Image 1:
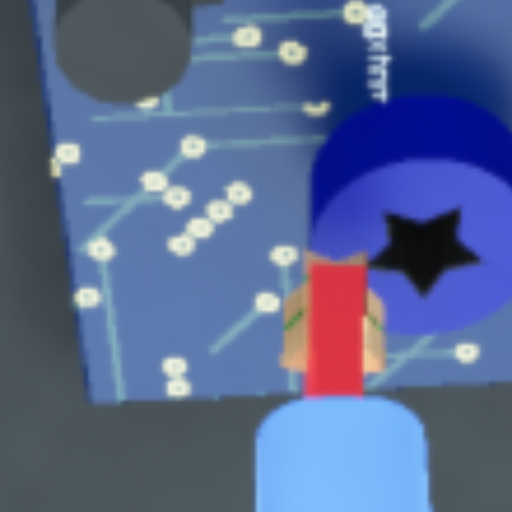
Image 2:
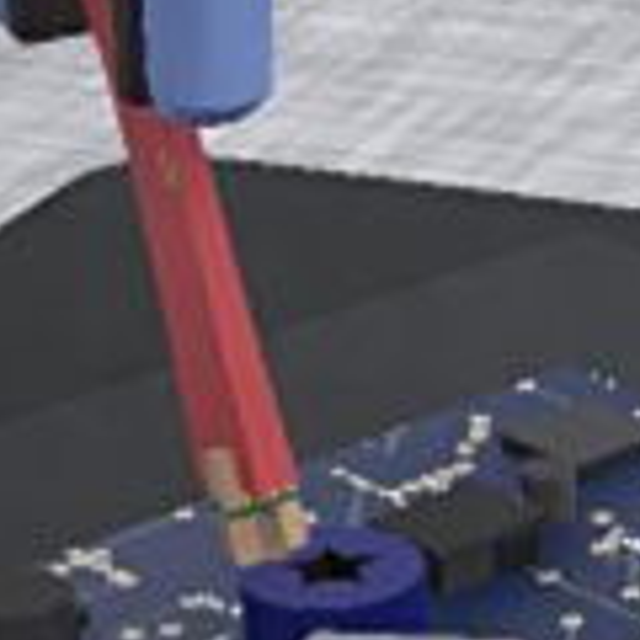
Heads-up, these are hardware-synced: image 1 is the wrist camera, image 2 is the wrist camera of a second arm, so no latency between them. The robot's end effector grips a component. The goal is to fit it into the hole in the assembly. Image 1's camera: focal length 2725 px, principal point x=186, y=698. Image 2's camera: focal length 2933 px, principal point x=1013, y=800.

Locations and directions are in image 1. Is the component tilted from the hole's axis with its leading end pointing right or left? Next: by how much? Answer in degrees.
0°
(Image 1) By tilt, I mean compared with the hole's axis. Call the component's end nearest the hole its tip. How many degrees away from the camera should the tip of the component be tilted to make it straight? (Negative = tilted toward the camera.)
-13°
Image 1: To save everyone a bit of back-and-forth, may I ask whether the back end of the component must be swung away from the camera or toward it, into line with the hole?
Away
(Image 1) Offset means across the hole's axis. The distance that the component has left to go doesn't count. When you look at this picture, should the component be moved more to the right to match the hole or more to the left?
right
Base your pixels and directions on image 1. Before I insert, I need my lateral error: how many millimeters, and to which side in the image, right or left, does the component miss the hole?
5 mm, left
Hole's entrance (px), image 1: x=423, y=250
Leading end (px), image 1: x=334, y=286
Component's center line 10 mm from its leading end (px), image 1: x=334, y=370
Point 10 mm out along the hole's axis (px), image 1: x=431, y=364
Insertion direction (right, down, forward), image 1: [0.01, -0.76, 0.66]
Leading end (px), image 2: x=267, y=553
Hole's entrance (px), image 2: x=330, y=566
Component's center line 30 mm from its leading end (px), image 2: x=159, y=128
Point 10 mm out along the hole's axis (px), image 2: x=319, y=439
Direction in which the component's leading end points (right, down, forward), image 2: [0.14, 0.91, 0.39]
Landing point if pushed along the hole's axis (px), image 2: x=270, y=590
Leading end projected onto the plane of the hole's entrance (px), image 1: x=332, y=253
